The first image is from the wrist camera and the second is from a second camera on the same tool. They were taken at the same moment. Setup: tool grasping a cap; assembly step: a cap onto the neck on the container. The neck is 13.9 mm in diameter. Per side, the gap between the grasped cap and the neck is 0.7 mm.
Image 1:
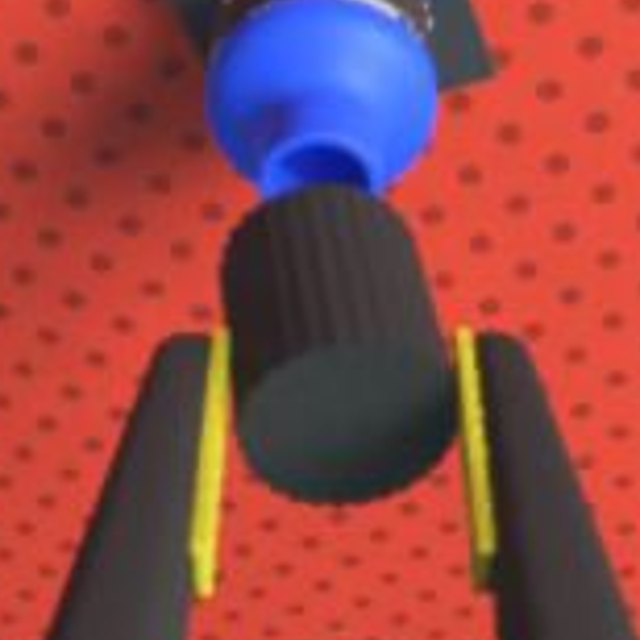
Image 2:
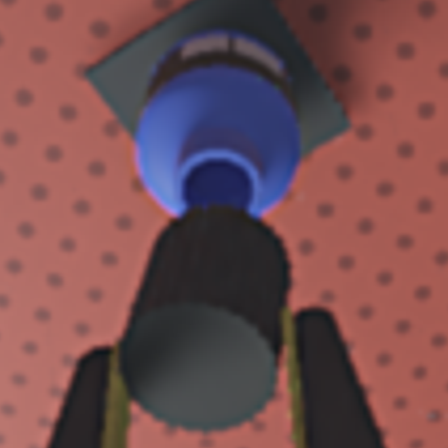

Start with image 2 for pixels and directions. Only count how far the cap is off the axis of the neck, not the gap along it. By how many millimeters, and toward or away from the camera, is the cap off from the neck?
3.2 mm away from the camera.
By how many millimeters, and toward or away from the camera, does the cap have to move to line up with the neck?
3.2 mm toward the camera.
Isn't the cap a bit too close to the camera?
No
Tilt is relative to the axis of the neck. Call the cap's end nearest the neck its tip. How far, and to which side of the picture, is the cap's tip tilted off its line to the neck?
7° to the right
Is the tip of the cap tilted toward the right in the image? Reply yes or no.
yes
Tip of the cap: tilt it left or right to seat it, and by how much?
Left by 7°
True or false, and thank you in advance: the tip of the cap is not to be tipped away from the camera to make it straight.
False
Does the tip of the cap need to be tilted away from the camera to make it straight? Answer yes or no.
yes
